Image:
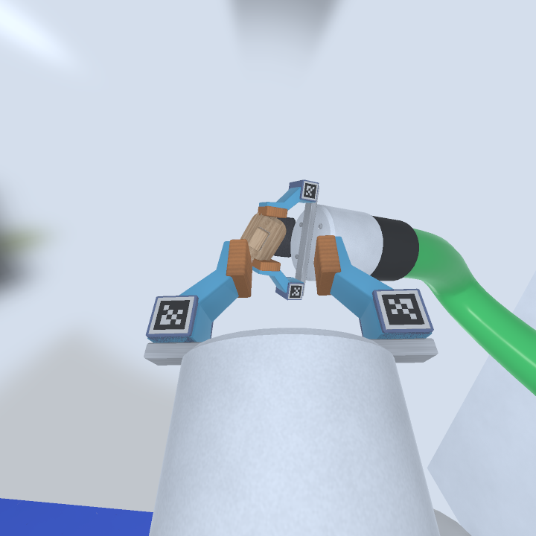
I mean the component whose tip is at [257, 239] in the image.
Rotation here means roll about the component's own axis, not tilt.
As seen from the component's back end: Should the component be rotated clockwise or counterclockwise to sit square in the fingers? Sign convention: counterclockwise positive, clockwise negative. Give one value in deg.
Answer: -23.8
